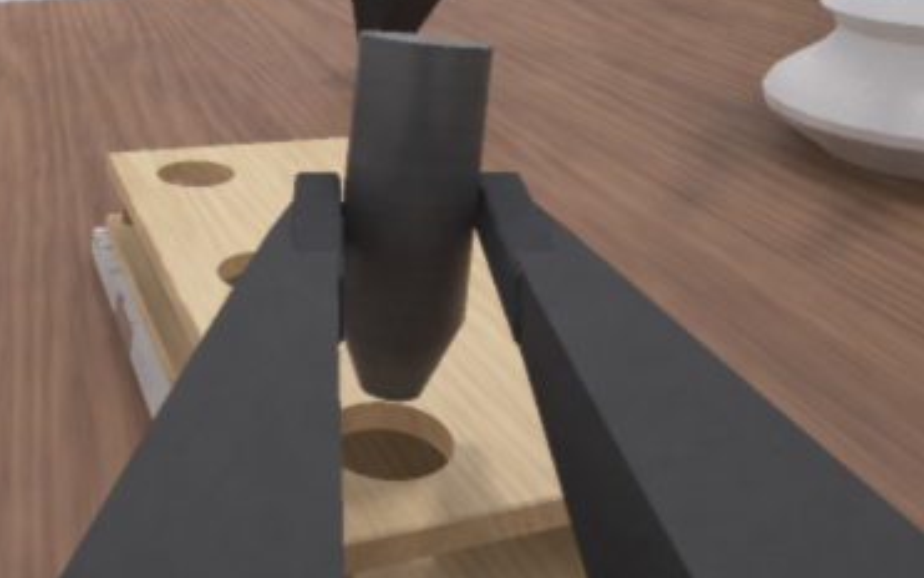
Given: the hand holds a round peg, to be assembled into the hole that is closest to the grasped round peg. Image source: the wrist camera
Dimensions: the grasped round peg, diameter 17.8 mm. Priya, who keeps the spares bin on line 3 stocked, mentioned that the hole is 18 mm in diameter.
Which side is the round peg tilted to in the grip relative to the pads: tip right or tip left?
left
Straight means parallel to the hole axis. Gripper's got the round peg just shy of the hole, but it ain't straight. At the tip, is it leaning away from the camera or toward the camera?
Toward
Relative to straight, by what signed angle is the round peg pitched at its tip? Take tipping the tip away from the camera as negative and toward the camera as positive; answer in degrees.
+8°
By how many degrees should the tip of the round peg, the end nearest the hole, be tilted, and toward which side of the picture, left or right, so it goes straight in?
2° to the right
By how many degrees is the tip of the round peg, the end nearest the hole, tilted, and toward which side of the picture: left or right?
2° to the left
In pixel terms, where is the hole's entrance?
(386, 438)
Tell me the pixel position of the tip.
(390, 388)
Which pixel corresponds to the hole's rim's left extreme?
(320, 432)
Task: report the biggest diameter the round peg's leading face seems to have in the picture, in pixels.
63 px
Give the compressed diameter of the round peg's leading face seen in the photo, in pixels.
25 px
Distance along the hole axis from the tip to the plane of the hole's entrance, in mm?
7.2 mm
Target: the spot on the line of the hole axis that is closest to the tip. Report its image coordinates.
(390, 388)
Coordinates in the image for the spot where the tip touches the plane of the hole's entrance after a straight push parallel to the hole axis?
(386, 438)
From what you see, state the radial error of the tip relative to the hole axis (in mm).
0.0 mm
